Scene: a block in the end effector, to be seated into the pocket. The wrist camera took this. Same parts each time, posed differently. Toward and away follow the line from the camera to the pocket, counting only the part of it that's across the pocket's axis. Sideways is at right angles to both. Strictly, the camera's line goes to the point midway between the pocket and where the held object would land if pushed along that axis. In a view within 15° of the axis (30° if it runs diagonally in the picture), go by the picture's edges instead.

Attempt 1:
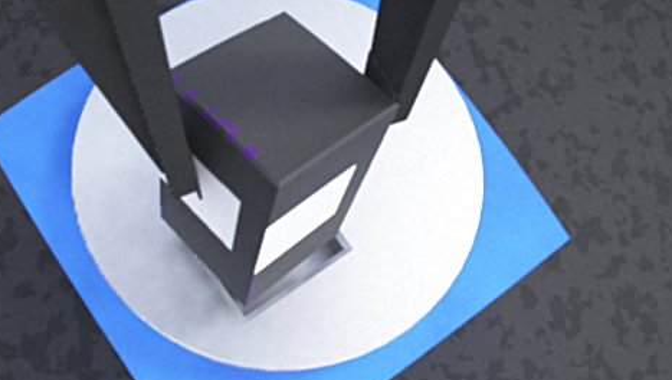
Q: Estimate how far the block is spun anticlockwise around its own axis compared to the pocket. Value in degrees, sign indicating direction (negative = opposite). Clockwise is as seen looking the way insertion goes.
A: +6.3
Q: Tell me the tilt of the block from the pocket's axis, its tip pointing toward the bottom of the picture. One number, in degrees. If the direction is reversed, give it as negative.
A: +14.6

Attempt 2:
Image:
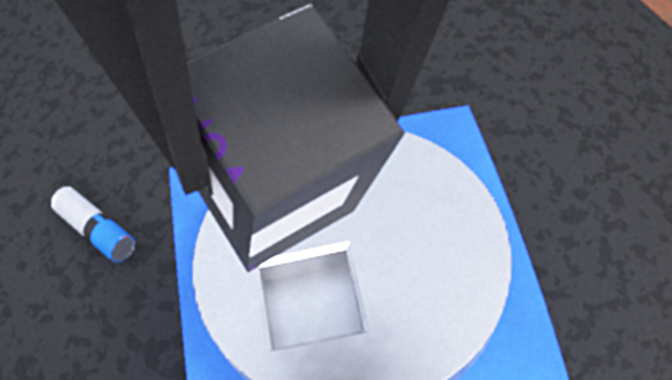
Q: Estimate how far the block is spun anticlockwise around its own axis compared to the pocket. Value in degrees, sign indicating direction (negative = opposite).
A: +22.1
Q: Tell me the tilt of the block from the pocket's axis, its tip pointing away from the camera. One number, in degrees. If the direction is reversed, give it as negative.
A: +19.0

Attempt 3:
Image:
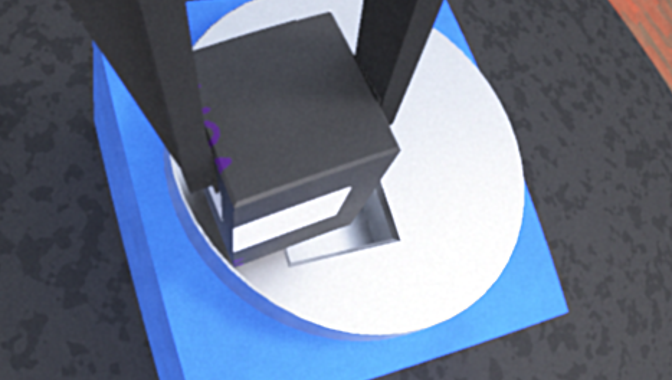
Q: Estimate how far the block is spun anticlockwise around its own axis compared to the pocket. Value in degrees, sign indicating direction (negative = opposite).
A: +5.2
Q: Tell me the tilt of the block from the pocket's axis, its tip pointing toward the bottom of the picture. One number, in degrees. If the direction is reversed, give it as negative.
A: -3.4

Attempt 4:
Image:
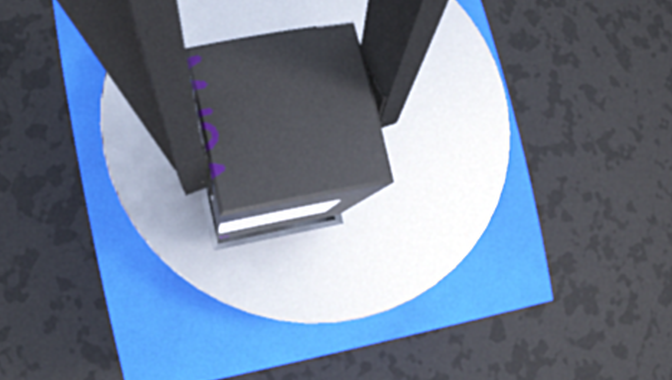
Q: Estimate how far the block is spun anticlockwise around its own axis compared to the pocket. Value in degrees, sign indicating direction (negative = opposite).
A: 0.0
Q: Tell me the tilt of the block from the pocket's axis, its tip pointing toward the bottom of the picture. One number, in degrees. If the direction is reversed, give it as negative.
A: -0.1

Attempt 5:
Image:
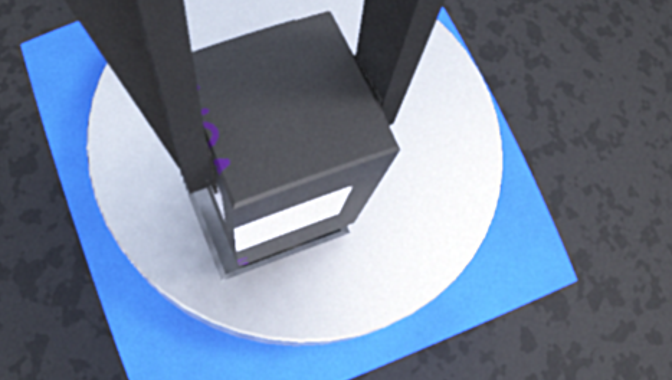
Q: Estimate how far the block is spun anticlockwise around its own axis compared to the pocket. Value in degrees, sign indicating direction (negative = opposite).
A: 0.0
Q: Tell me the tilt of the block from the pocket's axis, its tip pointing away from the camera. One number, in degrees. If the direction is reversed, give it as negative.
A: +0.8

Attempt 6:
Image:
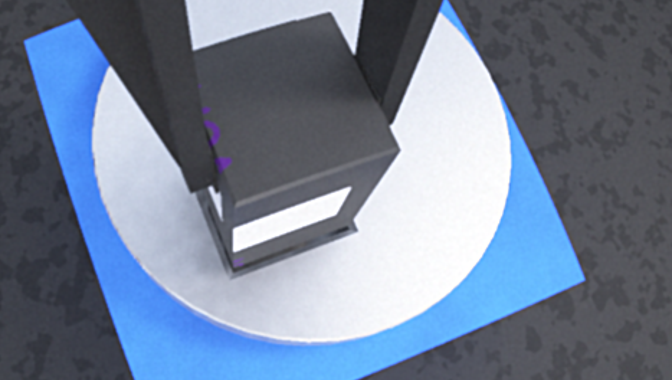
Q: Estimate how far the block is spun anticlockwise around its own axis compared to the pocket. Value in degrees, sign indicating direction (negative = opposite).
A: 0.0
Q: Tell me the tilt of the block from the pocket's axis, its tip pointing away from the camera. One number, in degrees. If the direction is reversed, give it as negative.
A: 0.0

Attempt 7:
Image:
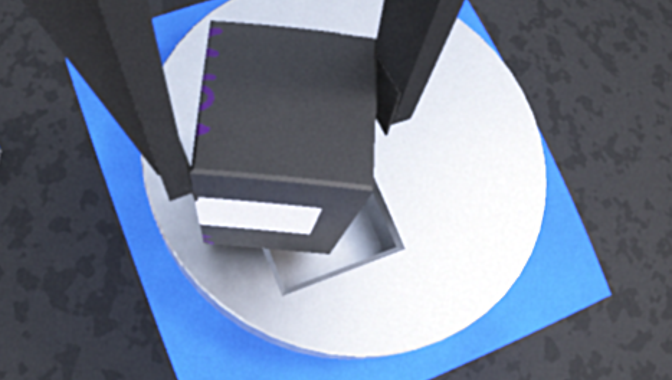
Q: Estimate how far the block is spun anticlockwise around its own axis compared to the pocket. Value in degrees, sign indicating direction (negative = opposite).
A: -26.2
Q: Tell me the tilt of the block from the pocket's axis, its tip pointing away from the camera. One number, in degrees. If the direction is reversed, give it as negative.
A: +0.7

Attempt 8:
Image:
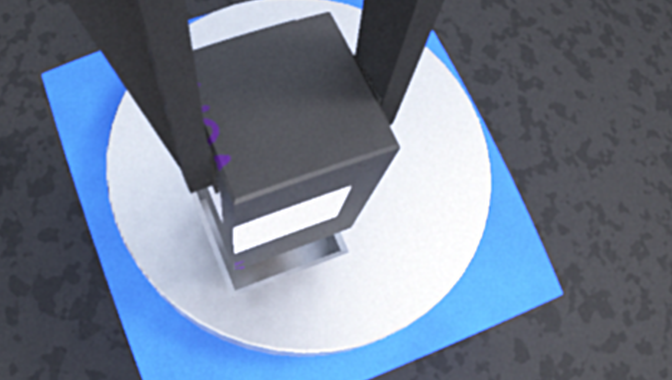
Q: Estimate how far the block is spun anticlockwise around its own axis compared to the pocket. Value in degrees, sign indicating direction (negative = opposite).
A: 0.0
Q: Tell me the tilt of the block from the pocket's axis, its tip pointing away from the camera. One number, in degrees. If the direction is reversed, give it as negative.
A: -0.1
